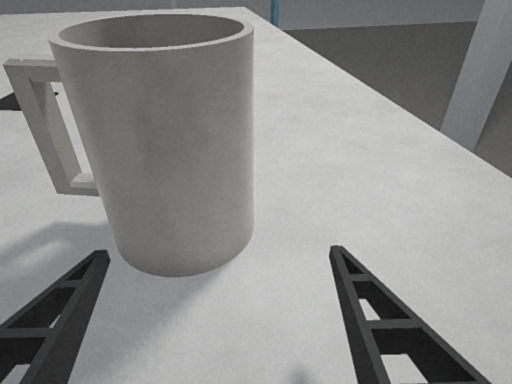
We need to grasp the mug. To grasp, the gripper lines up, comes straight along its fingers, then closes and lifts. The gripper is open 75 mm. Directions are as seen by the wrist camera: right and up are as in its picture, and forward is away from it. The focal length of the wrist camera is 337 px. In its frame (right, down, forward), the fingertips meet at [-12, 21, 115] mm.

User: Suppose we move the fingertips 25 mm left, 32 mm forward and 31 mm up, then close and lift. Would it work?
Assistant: Yes
